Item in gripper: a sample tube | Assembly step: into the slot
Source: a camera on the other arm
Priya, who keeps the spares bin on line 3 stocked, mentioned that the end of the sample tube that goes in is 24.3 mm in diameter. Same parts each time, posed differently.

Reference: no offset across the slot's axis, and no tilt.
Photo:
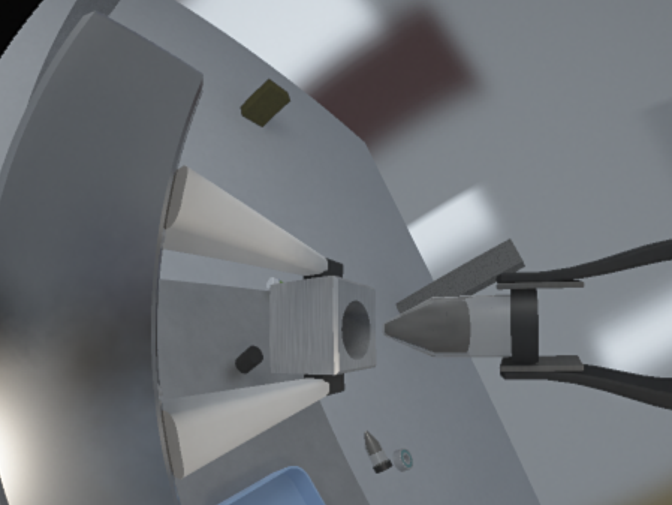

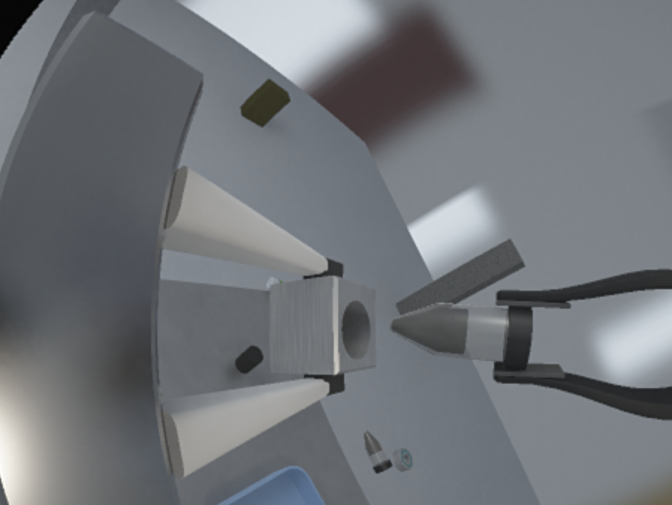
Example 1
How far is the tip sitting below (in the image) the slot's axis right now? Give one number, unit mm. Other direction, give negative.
-1.7
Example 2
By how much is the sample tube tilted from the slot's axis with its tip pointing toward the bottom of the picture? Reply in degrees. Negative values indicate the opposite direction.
-7
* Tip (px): (391, 325)

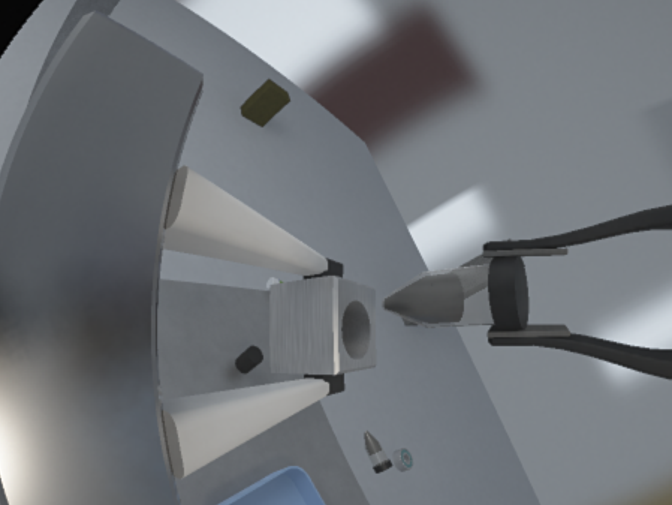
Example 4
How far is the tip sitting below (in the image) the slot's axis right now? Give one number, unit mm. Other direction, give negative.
-11.1
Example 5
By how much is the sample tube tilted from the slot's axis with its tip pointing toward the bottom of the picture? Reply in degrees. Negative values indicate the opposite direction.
2
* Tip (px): (385, 304)

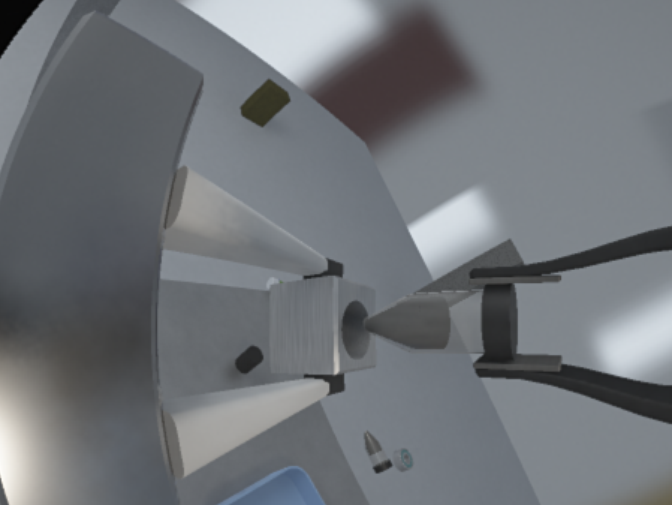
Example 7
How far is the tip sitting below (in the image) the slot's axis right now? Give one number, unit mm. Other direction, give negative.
-2.1
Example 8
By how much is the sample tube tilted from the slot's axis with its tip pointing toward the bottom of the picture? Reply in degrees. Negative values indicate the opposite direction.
0
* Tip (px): (366, 325)

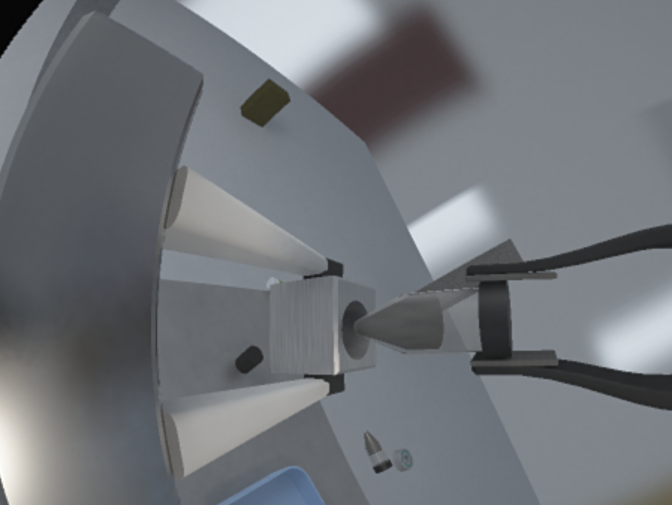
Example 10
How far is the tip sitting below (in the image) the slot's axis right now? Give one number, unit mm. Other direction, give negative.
-1.0
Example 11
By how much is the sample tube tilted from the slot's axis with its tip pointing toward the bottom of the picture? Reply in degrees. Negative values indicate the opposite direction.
2
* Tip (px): (357, 327)

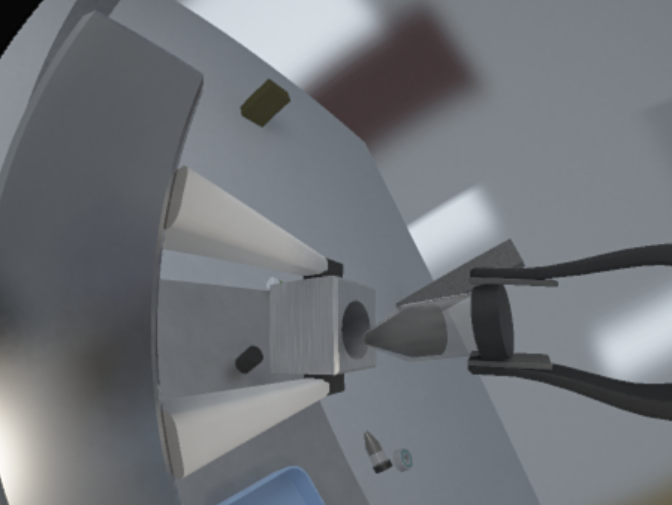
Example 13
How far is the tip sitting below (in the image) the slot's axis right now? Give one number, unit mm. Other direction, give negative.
4.2
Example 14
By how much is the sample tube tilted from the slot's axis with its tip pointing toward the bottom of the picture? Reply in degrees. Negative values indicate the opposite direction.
6
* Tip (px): (366, 339)

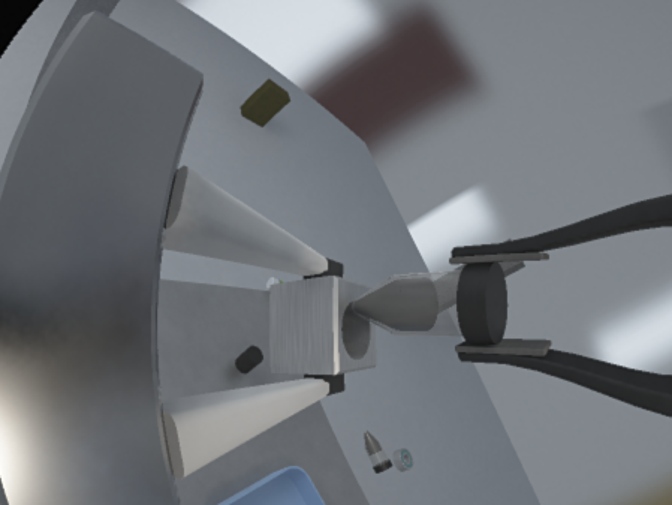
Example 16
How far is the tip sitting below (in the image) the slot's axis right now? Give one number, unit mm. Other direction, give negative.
-10.4
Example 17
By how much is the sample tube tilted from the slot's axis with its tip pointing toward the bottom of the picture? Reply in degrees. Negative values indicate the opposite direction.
-2
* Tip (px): (356, 306)

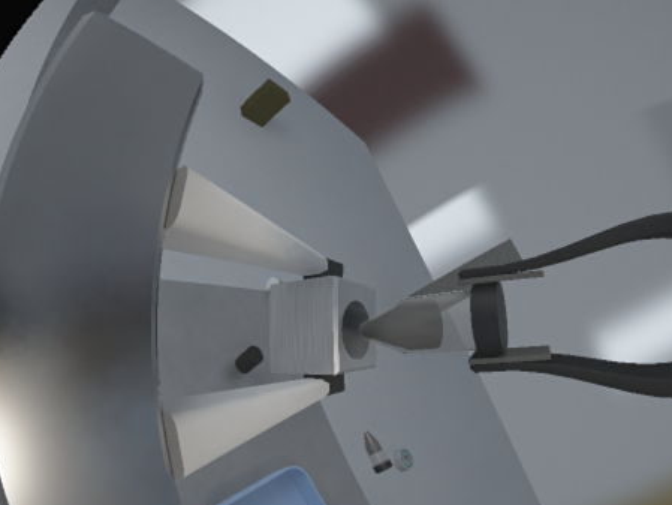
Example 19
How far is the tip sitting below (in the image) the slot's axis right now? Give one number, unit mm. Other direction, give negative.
0.4
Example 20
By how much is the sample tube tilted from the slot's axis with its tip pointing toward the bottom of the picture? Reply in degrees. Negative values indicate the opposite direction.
3
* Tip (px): (362, 331)
